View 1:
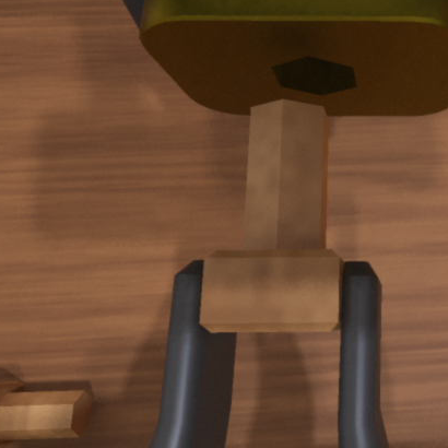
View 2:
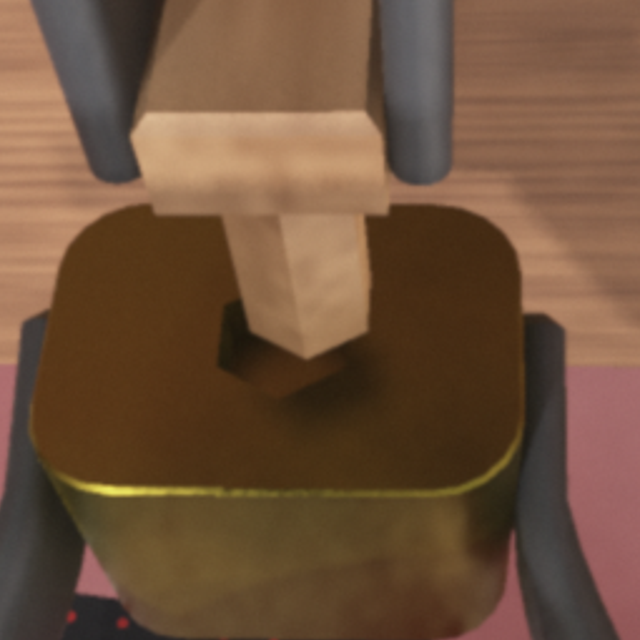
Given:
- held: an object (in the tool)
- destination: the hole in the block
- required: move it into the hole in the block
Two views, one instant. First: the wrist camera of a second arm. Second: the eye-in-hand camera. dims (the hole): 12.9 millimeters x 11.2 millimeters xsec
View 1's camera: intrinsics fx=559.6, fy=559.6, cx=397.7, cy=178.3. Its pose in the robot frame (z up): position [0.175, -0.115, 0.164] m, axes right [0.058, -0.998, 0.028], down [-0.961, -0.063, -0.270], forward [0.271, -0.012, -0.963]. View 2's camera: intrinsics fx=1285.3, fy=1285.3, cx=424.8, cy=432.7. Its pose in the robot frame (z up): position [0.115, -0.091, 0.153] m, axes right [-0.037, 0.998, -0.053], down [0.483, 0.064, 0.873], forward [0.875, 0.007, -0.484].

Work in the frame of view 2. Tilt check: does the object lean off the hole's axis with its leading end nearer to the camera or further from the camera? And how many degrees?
Nearer, 1°
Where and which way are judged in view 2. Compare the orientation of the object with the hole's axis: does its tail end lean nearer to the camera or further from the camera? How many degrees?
Further, 1°
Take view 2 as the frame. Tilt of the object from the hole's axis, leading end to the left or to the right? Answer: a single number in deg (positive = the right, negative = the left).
1
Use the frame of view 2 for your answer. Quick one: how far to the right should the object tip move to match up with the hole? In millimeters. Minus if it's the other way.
-2.8
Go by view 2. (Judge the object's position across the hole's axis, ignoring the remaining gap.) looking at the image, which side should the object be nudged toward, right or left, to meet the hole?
left
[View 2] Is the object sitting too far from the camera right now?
No
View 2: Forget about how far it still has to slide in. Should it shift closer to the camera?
No
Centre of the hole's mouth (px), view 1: (315, 77)
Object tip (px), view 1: (291, 114)
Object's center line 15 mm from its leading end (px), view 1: (287, 222)
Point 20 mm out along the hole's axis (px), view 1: (308, 216)
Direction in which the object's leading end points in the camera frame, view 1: [-0.01, -0.97, 0.24]
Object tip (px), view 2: (311, 303)
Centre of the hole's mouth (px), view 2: (283, 335)
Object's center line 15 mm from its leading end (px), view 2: (289, 181)
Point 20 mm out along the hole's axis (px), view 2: (254, 184)
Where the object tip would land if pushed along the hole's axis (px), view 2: (317, 343)
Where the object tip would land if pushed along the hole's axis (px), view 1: (293, 75)
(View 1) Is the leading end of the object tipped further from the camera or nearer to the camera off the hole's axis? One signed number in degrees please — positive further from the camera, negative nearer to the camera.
-1
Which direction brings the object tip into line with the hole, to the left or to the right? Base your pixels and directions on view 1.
Right
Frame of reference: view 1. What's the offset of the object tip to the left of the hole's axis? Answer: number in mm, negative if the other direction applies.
3.1
